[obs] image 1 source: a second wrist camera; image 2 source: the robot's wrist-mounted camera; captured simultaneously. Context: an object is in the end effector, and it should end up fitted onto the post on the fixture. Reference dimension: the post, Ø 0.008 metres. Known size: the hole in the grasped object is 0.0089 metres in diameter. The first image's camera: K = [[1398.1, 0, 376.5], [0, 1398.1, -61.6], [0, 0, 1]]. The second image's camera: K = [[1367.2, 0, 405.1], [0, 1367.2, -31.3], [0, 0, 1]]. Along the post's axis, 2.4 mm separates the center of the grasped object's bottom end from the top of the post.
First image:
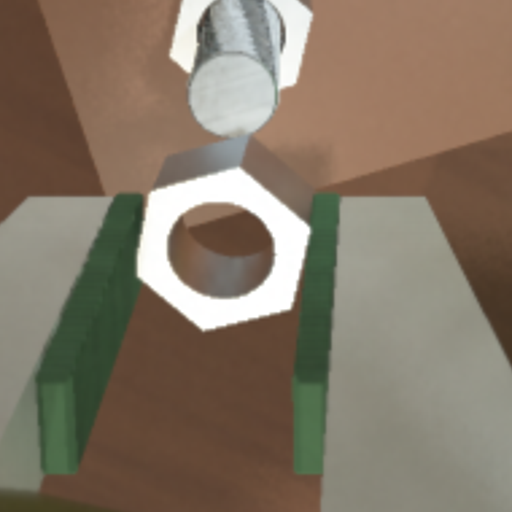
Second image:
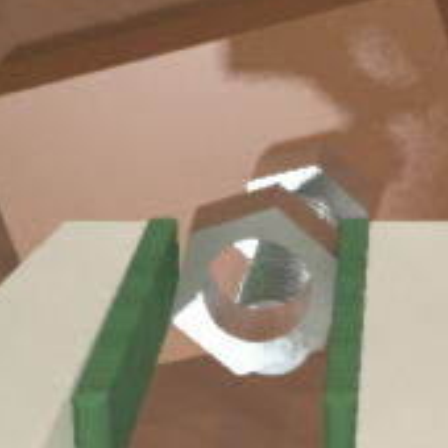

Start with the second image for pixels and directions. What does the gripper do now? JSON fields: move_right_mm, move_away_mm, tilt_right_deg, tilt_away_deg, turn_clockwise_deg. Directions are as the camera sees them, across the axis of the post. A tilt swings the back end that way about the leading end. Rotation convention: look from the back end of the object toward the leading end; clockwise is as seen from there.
{"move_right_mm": 2.7, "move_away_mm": 8.9, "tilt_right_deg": -4, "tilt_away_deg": 8, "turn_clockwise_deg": 0}
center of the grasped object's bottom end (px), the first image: (233, 210)
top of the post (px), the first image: (232, 96)
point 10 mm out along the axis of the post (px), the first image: (227, 132)
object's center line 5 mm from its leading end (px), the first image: (224, 239)
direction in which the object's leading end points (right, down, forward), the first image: [0.05, -0.29, 0.96]
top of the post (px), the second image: (269, 339)
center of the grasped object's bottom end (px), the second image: (261, 260)
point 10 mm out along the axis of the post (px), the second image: (250, 404)
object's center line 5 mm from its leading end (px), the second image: (258, 283)
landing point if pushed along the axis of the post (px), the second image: (265, 246)
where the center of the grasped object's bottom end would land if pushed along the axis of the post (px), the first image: (234, 200)
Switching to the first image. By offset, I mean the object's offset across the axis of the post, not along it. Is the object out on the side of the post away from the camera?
Yes
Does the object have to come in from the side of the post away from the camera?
Yes
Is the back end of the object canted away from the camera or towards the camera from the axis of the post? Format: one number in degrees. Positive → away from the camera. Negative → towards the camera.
+7.6
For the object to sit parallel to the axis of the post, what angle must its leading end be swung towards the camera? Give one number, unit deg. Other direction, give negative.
-7.6
